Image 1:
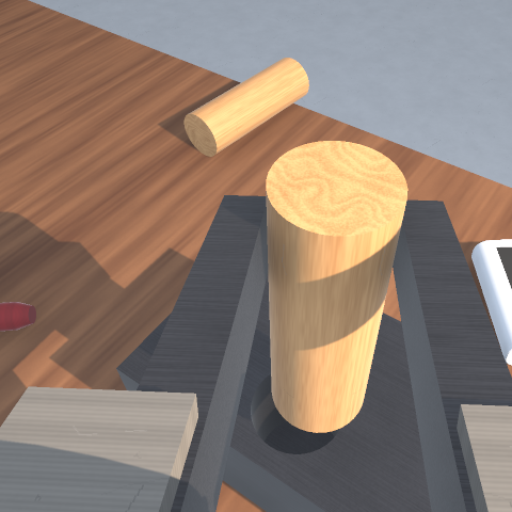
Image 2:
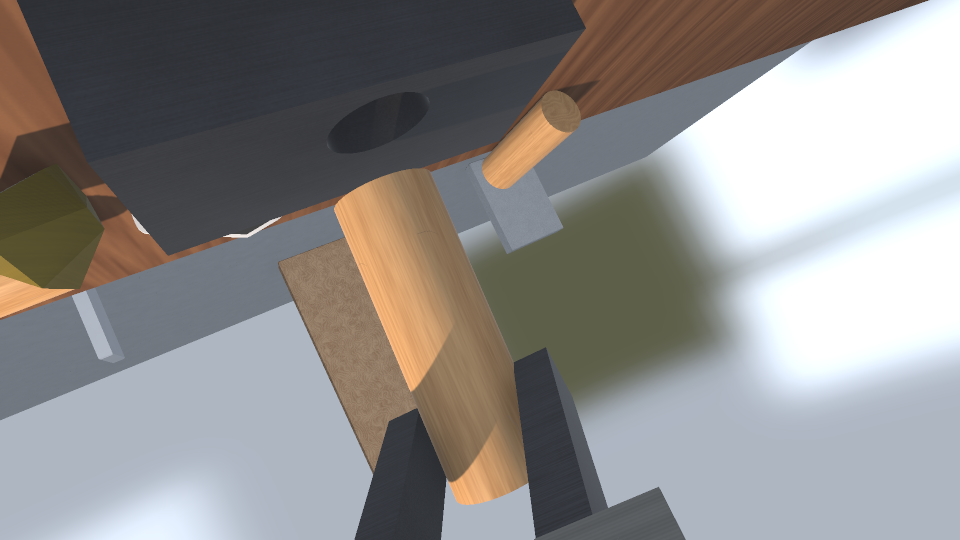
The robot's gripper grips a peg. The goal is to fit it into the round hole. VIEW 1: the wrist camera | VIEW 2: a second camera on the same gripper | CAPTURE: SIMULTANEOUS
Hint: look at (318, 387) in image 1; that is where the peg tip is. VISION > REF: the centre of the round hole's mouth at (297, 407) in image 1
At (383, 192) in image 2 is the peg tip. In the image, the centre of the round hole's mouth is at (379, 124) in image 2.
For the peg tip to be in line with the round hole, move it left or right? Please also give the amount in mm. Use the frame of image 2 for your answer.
right, 7.0 mm
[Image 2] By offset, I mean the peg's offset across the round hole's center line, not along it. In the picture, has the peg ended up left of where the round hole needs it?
Yes
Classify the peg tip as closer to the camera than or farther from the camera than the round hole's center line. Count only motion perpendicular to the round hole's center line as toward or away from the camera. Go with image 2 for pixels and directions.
closer
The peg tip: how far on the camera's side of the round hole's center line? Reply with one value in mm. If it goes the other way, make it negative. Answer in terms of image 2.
+1.0
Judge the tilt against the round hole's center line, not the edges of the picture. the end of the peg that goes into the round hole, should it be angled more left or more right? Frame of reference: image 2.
left
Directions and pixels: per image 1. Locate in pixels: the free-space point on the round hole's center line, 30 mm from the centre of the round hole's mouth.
(295, 358)
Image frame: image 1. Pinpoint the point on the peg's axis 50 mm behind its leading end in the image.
(327, 284)
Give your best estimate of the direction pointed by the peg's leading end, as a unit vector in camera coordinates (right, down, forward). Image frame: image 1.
[-0.03, 0.69, 0.72]
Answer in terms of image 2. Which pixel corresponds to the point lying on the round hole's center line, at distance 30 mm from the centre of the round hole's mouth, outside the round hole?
(426, 221)
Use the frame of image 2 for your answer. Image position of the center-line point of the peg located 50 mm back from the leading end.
(456, 362)
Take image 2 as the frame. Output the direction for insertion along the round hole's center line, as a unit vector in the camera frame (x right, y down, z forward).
[-0.44, -0.90, 0.07]
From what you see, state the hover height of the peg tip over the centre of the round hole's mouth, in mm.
18.1 mm
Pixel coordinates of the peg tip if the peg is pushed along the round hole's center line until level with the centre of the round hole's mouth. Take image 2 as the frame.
(355, 134)
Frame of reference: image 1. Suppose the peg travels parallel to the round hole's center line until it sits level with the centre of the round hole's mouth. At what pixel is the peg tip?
(318, 415)
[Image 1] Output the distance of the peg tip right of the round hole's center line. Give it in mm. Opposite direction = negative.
+6.5
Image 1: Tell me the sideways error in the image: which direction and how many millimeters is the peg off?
Right, 6.5 mm
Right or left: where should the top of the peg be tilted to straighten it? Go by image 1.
left
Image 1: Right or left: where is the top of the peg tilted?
right
